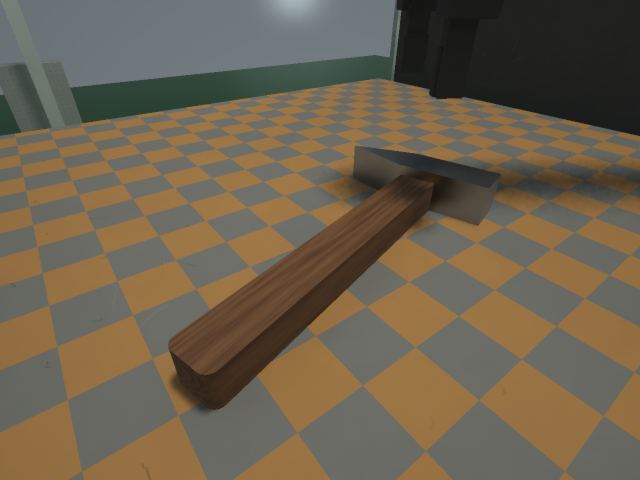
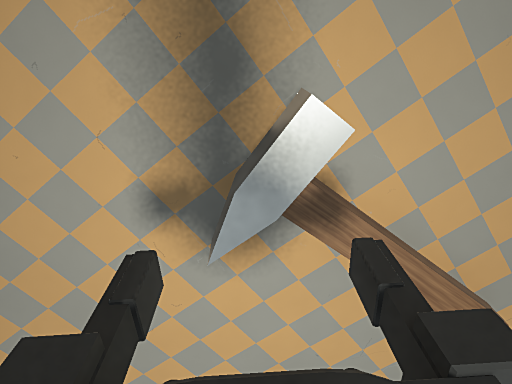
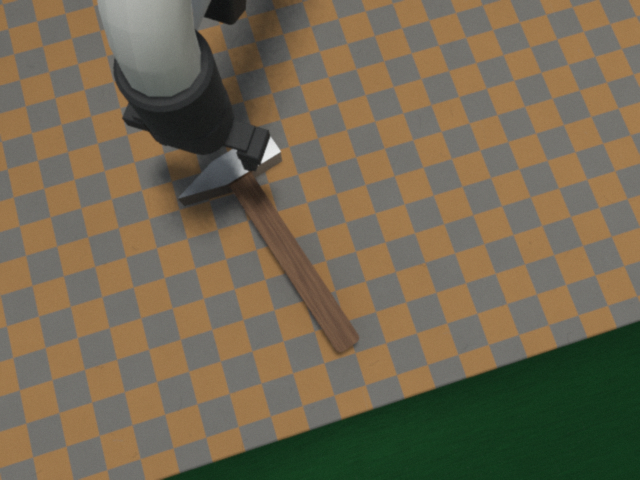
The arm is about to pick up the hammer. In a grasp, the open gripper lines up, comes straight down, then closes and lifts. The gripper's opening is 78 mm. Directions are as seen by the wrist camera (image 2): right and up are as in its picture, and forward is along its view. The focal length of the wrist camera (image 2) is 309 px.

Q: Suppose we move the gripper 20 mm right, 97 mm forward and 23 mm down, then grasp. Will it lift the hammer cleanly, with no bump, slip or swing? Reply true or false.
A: false

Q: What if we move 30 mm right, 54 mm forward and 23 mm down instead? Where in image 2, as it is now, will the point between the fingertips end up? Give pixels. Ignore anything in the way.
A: (306, 281)

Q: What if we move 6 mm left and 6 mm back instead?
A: (239, 266)

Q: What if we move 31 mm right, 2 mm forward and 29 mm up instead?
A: (330, 192)
